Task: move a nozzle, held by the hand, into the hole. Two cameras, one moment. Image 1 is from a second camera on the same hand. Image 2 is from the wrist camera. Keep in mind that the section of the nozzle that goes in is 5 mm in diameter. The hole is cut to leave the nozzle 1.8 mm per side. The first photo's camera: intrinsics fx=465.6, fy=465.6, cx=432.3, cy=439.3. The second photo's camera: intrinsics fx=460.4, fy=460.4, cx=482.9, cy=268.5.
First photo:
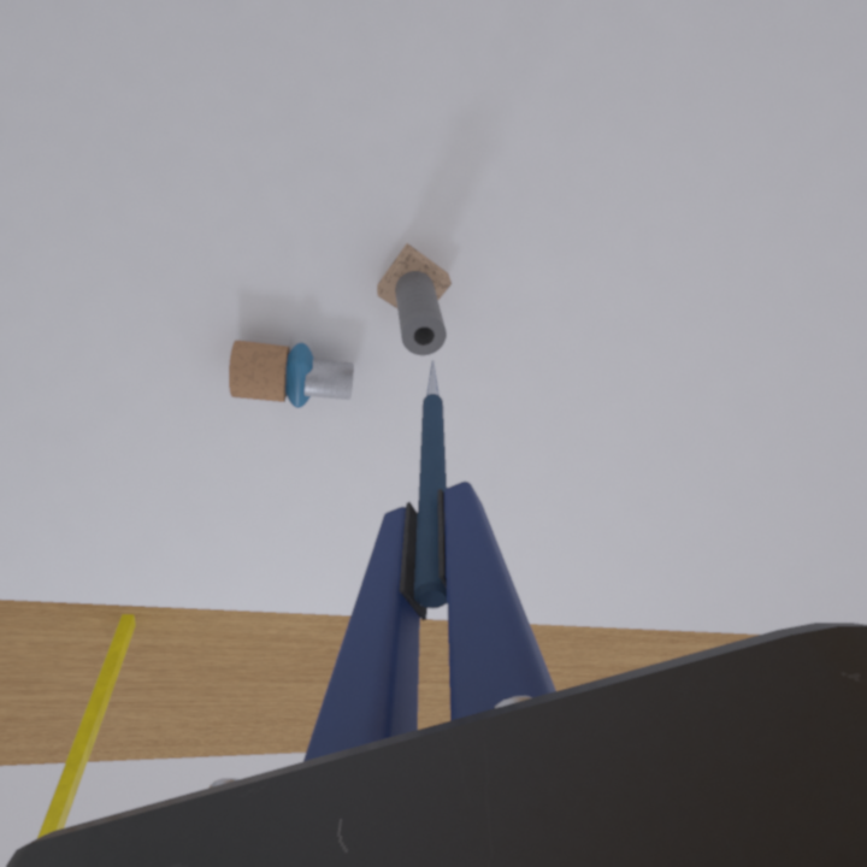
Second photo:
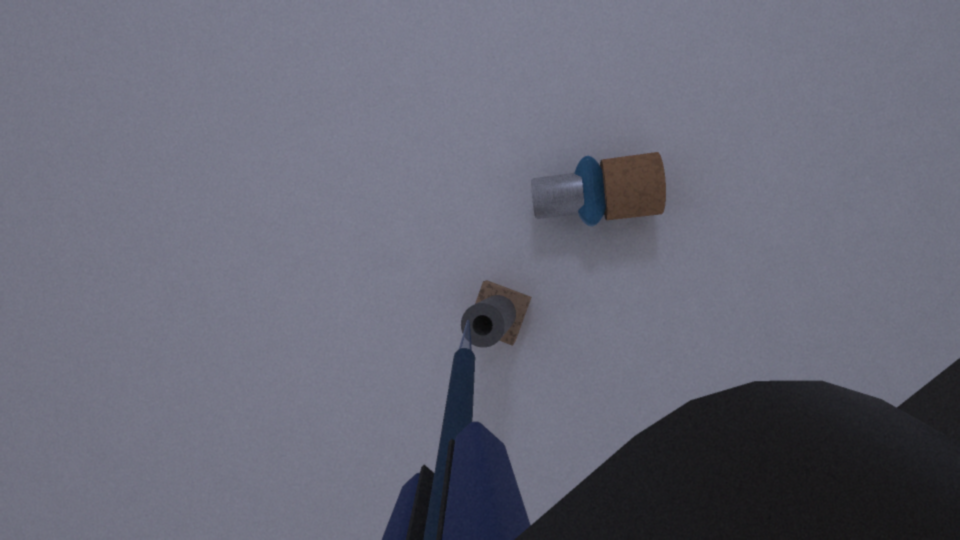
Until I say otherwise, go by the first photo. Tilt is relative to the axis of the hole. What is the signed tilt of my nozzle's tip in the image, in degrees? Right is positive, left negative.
4°
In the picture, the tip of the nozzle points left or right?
right
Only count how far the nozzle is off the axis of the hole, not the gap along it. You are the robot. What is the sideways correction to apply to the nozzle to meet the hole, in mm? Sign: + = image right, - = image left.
-1 mm
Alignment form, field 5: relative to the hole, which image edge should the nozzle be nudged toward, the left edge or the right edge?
Left edge
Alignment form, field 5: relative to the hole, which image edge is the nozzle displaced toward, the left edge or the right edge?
Right edge
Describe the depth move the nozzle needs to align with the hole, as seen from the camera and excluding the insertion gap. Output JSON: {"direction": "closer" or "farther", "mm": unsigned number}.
{"direction": "closer", "mm": 5}
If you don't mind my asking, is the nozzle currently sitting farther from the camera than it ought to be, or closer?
farther
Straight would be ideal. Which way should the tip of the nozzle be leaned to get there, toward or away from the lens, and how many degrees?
Toward the lens, 14°
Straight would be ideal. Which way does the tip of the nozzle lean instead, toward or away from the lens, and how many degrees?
Away from the lens, 14°
